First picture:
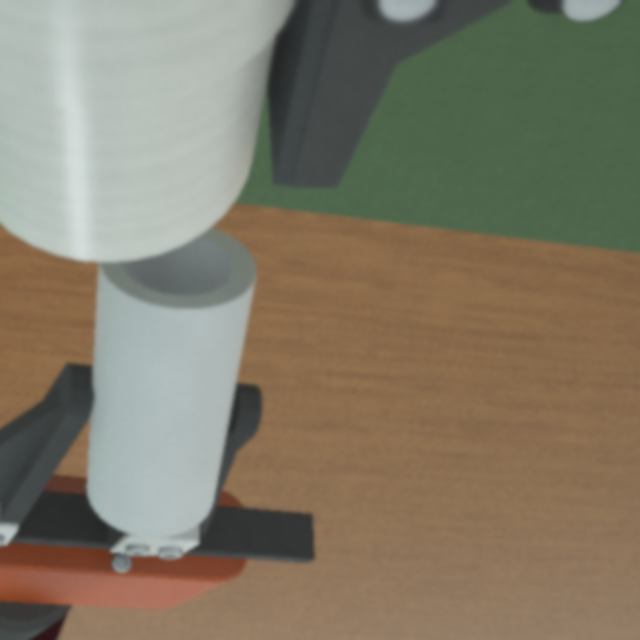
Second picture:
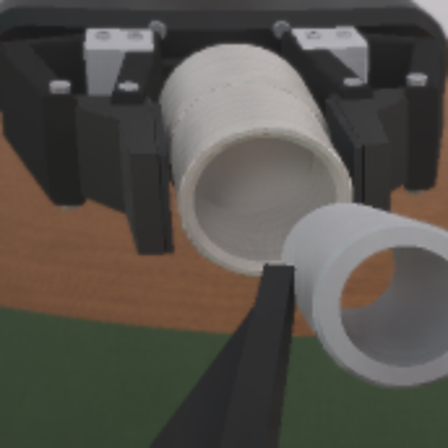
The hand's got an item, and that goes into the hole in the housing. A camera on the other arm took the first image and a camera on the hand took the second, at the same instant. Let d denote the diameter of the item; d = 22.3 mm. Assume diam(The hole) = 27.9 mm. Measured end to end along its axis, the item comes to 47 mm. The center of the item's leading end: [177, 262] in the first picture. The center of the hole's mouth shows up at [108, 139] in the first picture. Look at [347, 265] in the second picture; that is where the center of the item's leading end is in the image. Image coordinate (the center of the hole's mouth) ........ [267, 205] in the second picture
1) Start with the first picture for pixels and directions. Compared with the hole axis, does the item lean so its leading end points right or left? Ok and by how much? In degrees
right, 3°
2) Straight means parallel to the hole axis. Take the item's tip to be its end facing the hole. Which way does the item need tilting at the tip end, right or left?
Left
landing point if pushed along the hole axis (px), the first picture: [188, 139]
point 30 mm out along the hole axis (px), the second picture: [297, 283]
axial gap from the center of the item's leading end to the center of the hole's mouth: 25.6 mm
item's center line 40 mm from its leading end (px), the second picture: [393, 298]
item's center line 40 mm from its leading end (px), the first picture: [153, 462]
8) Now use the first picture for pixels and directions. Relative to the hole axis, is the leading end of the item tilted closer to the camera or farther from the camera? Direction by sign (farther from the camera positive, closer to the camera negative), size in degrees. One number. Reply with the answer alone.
24
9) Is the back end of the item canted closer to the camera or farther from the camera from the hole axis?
closer
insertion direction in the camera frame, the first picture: [0.00, -0.34, -0.94]
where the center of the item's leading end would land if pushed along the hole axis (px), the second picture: [315, 201]
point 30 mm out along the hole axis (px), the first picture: [112, 279]
